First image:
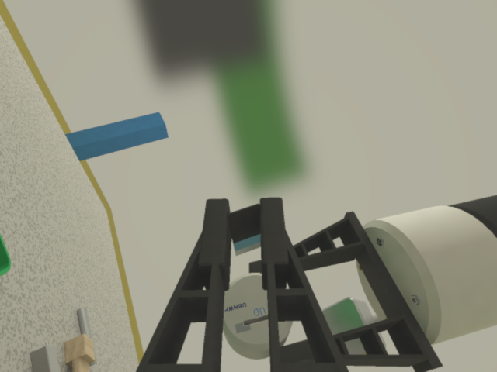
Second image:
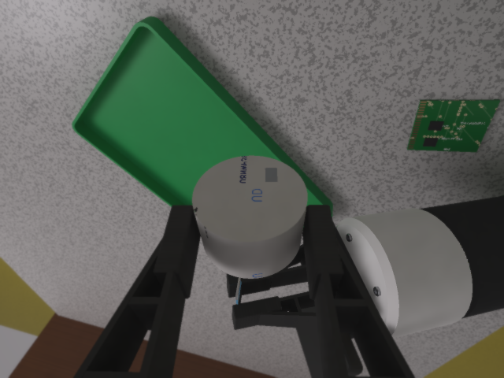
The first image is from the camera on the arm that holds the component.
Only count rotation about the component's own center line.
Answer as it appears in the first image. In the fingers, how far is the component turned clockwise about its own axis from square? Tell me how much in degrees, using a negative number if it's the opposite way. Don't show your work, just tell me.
-20
